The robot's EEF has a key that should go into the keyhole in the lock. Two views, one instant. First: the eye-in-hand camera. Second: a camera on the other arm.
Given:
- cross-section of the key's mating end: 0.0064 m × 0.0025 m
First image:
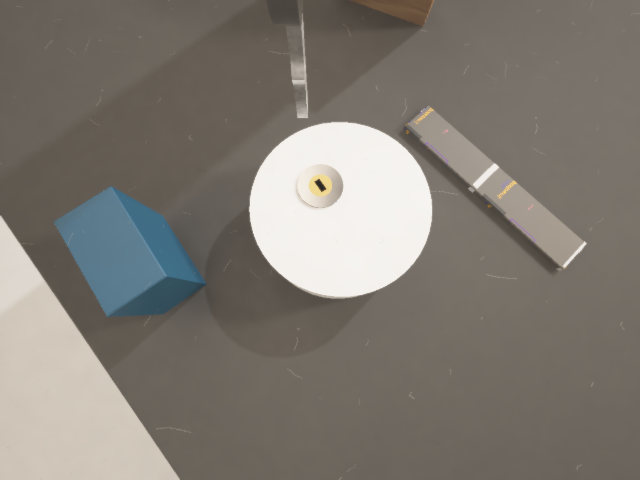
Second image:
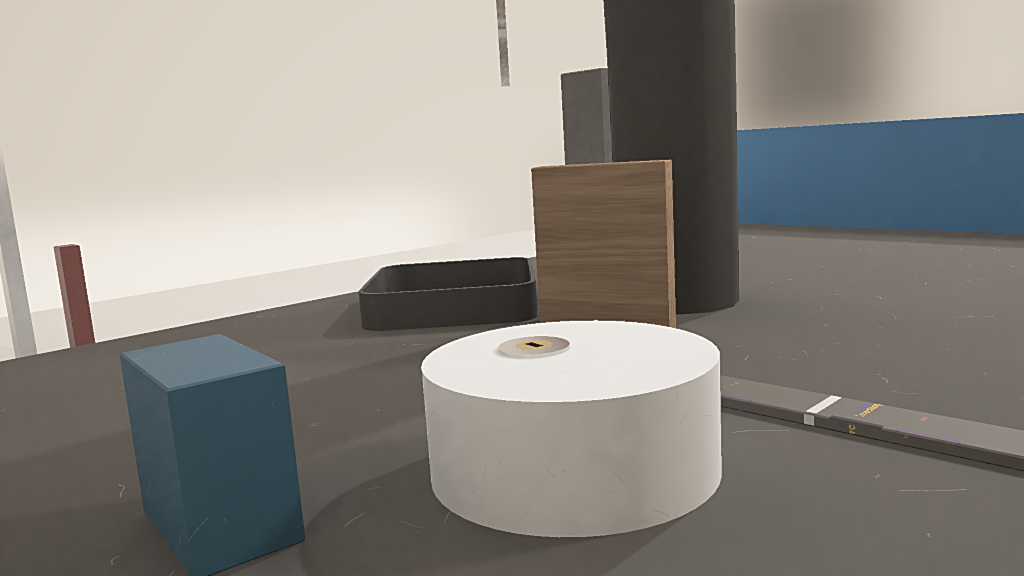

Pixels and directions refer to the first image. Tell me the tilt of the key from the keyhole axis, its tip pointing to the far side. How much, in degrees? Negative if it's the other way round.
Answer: -0.4

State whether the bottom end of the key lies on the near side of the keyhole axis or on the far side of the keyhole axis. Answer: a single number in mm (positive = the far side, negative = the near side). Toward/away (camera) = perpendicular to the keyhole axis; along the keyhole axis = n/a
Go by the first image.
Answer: -14

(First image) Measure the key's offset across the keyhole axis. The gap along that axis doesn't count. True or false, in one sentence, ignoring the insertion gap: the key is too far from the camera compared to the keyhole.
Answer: False, it is not too far from the camera.

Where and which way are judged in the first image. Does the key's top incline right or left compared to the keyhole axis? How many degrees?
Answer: 0.0 degrees

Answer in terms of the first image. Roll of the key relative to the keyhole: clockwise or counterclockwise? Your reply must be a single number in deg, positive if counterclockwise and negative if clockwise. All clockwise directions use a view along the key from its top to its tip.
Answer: -33.9

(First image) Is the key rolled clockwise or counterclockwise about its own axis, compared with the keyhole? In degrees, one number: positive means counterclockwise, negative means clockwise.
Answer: -33.9
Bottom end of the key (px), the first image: (302, 114)
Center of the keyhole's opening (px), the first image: (320, 185)
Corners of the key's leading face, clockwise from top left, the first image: (297, 111), (307, 111), (307, 118), (297, 118)
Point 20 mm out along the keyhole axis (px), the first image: (320, 168)
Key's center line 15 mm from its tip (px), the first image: (298, 70)
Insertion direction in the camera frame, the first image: [0.00, 0.21, 0.98]
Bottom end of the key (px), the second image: (505, 86)
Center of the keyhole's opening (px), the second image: (533, 344)
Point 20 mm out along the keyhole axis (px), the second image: (530, 286)
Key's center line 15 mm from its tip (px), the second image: (502, 34)
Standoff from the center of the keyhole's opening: 84 mm
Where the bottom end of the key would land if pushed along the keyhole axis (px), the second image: (522, 357)
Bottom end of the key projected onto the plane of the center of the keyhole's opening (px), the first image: (311, 212)
